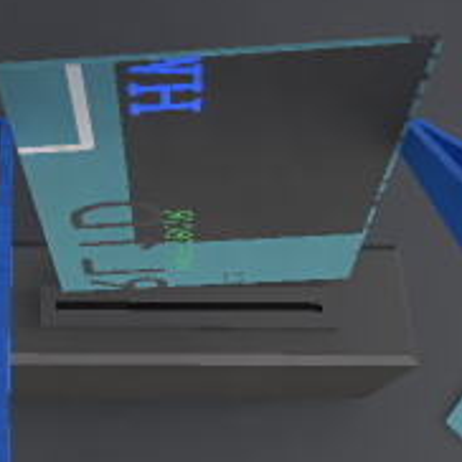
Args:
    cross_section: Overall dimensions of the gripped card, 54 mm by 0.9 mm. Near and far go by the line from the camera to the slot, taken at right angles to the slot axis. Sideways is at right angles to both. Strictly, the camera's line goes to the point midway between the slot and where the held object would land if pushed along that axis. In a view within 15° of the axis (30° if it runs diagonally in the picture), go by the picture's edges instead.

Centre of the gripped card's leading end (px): (203, 282)
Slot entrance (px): (189, 306)
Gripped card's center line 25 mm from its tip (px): (205, 235)
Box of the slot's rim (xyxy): [59, 300, 319, 311]
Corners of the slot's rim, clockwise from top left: (59, 300), (318, 302), (319, 311), (59, 309)
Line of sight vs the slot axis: 17 degrees
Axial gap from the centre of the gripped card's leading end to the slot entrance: 17.7 mm
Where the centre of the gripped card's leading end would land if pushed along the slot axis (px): (189, 306)
